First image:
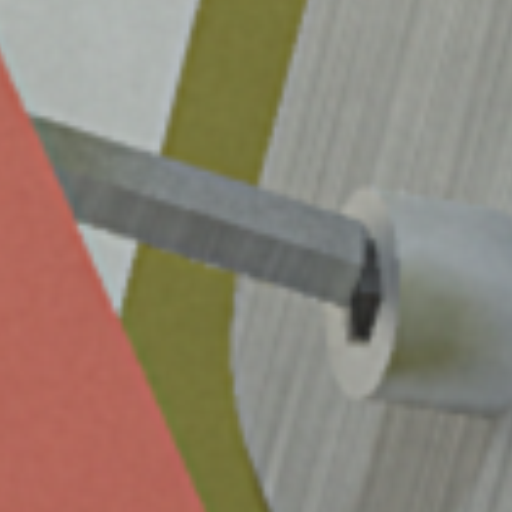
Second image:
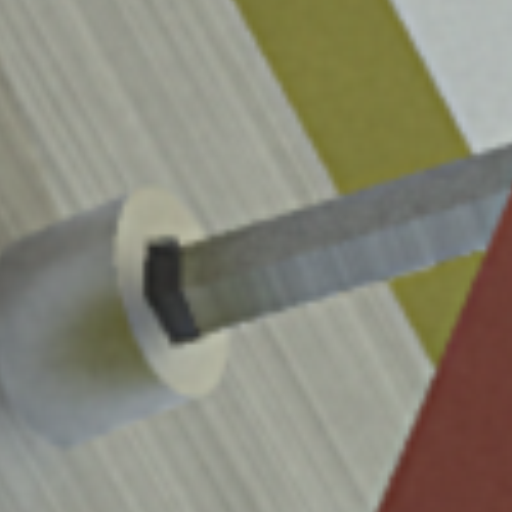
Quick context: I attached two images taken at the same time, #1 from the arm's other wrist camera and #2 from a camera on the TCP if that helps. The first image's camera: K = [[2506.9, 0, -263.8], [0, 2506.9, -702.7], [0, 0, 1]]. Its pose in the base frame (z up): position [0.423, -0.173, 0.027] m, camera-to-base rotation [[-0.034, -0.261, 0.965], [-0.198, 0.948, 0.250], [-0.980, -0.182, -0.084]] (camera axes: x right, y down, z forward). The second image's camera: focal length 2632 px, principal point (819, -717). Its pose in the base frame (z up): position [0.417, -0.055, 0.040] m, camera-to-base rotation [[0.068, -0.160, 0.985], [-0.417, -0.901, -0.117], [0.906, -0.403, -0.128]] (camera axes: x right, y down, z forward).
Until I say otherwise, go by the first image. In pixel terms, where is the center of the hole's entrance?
(360, 291)
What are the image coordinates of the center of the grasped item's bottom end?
(351, 265)
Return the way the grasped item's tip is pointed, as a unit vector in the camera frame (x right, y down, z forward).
[0.95, 0.32, 0.03]
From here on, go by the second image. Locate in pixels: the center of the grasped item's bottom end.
(194, 290)
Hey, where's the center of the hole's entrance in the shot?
(173, 289)
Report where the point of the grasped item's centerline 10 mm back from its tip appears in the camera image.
(391, 229)
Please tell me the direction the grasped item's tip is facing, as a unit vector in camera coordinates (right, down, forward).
[-0.95, 0.30, 0.03]
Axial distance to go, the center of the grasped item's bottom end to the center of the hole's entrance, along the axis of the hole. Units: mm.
0 mm
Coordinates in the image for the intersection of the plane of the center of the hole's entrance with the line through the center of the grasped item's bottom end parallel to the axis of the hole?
(187, 293)
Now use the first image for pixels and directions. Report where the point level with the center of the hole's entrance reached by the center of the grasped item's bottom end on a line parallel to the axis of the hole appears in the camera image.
(359, 266)
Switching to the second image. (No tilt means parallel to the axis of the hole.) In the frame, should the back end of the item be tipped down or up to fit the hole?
up
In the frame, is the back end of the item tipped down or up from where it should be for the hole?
down
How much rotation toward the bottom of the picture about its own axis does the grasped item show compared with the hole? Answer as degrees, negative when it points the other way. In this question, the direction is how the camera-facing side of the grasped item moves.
0
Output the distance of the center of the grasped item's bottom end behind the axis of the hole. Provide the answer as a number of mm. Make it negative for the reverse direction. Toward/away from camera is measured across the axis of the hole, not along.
1
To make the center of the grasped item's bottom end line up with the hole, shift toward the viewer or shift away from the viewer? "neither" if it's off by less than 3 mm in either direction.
neither
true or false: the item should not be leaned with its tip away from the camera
false
